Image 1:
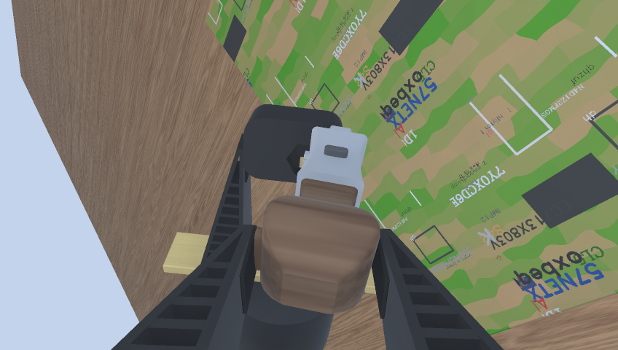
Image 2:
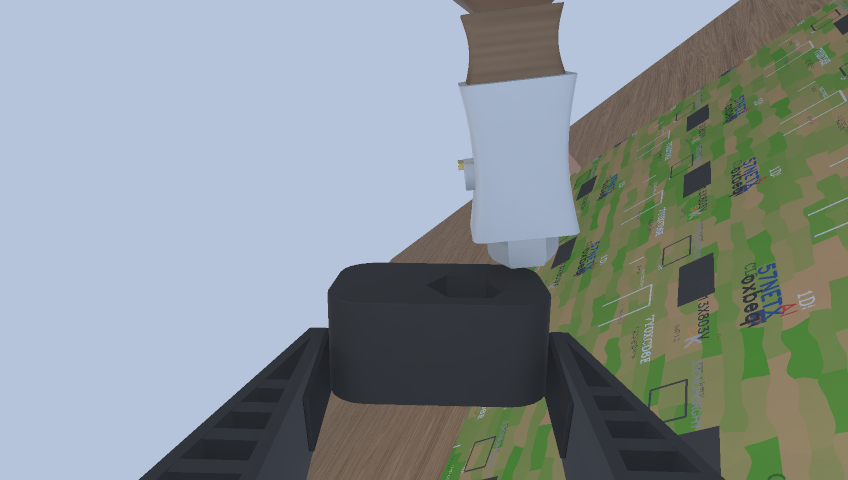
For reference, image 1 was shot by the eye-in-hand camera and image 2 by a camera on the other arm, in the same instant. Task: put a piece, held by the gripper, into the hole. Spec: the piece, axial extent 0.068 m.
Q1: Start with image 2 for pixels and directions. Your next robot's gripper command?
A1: Swing the piece's rear end 5.8 degrees to the right and 8.2 degrees away from the viewer, pivoting on its tip. Move the piece 9.6 mm to the left and 11.9 mm toward the viewer. Then push it straight in.
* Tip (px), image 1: (339, 139)
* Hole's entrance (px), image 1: (305, 160)
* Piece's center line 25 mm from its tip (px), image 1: (331, 179)
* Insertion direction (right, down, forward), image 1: [0.03, -0.46, 0.89]
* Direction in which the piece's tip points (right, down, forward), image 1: [0.16, -0.55, 0.82]
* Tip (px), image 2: (523, 256)
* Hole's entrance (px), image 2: (468, 285)
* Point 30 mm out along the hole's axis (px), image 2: (473, 103)
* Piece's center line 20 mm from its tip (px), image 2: (517, 151)
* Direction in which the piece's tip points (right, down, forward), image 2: [0.11, 0.94, 0.33]
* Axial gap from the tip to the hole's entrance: 2.5 mm
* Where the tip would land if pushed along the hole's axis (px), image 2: (522, 269)
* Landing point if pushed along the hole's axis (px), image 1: (338, 136)
